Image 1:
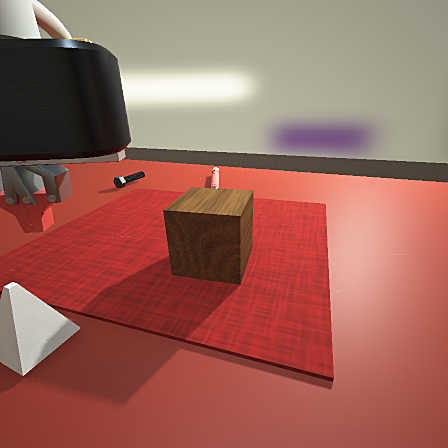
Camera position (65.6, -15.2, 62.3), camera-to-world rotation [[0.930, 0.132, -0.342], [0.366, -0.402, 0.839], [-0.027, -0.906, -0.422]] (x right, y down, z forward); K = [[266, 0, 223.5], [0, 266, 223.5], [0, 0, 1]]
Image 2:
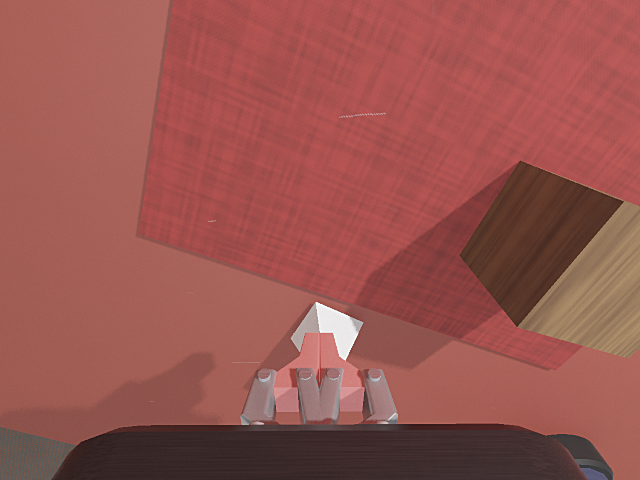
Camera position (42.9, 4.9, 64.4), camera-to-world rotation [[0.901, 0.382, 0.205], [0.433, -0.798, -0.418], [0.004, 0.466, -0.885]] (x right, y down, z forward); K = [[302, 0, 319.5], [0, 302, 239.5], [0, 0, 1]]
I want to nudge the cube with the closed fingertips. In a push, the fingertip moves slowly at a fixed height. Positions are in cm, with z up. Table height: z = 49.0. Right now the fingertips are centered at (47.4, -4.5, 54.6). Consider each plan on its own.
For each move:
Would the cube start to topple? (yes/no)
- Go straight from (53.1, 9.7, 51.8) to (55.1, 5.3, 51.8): no
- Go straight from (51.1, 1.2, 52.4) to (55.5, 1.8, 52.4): no
